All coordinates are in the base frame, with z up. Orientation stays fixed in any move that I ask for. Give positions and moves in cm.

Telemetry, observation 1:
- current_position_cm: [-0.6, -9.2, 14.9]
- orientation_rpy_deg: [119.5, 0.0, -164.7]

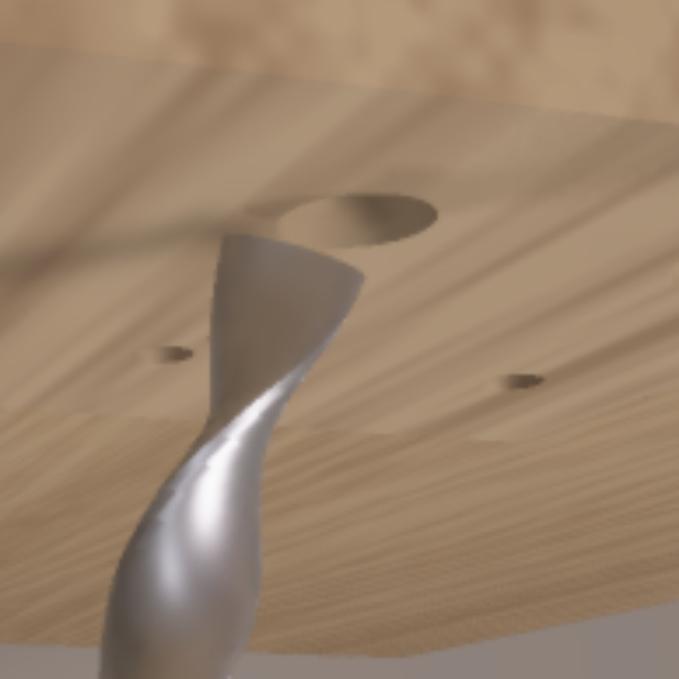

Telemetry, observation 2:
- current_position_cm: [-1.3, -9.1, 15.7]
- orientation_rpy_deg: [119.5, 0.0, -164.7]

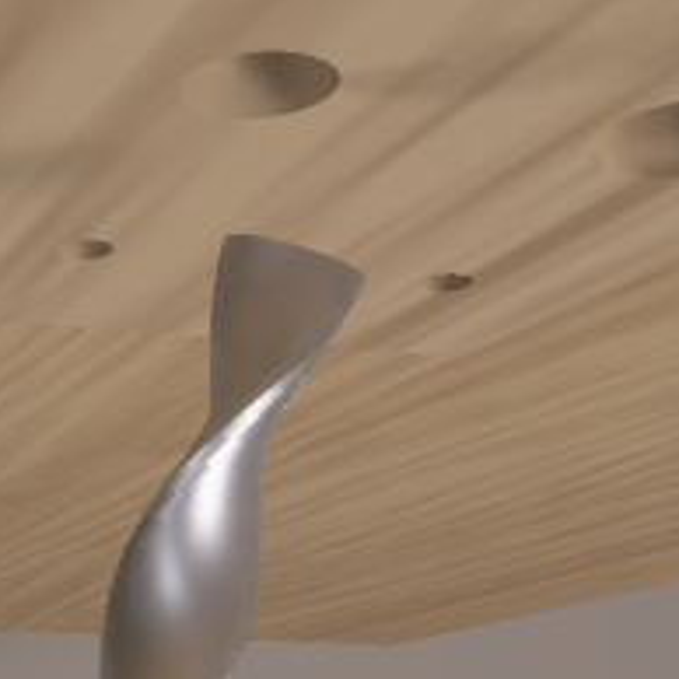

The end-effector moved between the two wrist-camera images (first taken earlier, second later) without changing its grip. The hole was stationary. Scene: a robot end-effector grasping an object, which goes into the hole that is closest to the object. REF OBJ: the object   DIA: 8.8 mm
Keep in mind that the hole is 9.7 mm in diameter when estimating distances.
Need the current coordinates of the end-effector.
[-1.3, -9.1, 15.7]
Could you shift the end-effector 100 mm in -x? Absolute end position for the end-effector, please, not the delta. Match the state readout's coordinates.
[-11.3, -9.1, 15.7]
